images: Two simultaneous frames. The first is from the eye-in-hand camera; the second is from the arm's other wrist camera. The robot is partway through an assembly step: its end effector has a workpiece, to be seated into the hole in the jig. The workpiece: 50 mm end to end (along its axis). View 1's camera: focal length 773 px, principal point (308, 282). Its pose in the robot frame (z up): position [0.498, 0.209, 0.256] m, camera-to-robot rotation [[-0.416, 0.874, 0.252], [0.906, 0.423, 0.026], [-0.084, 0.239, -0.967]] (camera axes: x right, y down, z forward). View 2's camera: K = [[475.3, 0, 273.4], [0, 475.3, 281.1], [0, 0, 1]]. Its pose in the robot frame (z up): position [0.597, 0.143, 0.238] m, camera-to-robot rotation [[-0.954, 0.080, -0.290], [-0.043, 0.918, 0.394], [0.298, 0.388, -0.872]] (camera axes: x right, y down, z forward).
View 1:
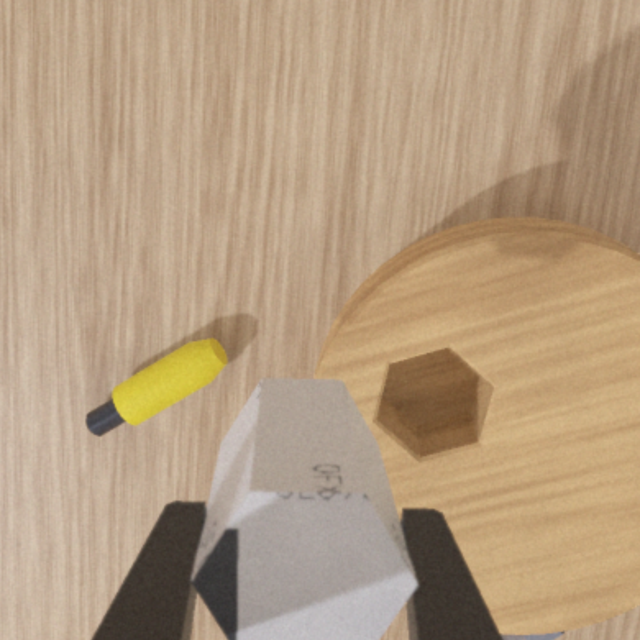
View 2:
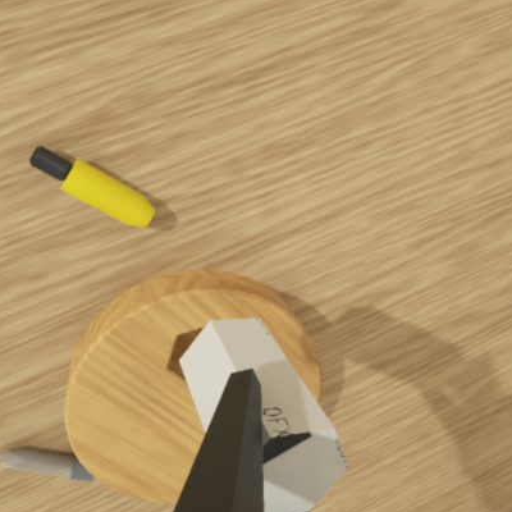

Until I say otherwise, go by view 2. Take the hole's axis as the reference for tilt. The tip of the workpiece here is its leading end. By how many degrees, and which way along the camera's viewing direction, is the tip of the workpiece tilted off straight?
6° toward the camera

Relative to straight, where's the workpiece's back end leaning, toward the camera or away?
It's leaning away from the camera.

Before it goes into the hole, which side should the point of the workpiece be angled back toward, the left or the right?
It should be angled back toward the right.

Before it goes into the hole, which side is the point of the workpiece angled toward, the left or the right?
It's angled toward the left.

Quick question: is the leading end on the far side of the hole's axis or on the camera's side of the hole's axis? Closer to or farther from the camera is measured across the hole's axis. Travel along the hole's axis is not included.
camera's side

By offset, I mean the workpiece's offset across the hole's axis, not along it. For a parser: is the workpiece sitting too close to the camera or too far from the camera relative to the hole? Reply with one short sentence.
It is too close to the camera.

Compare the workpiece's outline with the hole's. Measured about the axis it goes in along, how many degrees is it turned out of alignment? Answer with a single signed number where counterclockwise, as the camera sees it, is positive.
-20 degrees

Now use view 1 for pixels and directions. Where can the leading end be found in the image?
(300, 444)

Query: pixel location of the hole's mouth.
(434, 404)

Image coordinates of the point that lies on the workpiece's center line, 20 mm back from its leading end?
(301, 488)

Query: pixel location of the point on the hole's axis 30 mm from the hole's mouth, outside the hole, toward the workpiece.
(444, 453)

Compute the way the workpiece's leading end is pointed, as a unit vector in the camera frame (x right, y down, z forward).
[-0.02, -0.20, 0.98]

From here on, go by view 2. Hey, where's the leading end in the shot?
(229, 356)

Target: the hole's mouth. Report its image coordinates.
(204, 357)

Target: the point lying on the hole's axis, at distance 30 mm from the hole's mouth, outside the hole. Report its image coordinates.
(217, 397)

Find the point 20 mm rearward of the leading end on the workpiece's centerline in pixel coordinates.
(249, 396)

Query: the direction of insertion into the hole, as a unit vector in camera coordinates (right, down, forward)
[-0.30, -0.39, 0.87]

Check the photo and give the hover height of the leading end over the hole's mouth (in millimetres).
55.8

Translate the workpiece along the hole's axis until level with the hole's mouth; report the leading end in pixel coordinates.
(200, 287)

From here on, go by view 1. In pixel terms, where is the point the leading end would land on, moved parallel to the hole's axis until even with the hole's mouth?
(319, 354)

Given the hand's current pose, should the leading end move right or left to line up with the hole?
right

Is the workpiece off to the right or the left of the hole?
It's off to the left.

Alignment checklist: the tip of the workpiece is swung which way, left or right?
left
